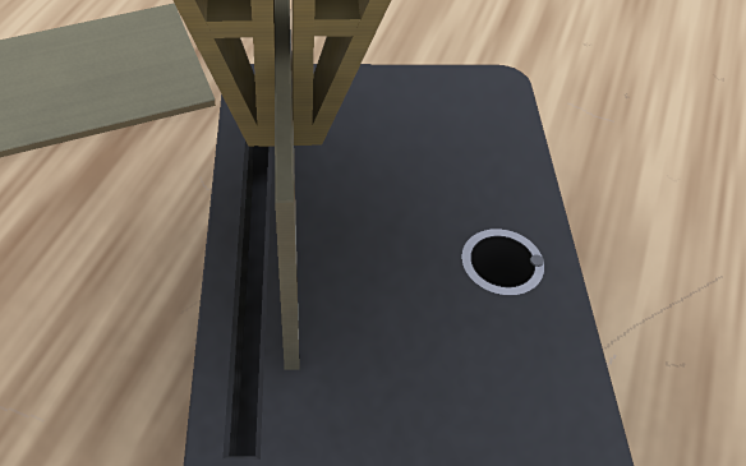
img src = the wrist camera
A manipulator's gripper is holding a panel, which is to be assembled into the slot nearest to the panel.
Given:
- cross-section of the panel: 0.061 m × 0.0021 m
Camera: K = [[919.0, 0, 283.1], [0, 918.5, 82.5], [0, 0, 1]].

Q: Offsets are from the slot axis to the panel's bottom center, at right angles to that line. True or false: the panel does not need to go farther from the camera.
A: True

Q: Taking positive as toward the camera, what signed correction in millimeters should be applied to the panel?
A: +11.0 mm

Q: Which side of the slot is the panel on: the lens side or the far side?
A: the far side

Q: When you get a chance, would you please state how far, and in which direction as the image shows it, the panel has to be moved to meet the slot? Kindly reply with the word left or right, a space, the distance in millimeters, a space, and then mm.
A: left 6.1 mm

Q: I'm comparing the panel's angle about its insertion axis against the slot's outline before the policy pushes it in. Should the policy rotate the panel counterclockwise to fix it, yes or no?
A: No.

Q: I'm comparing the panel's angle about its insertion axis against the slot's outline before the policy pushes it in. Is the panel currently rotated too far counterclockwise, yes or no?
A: Yes.

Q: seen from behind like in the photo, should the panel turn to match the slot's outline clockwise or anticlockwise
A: clockwise
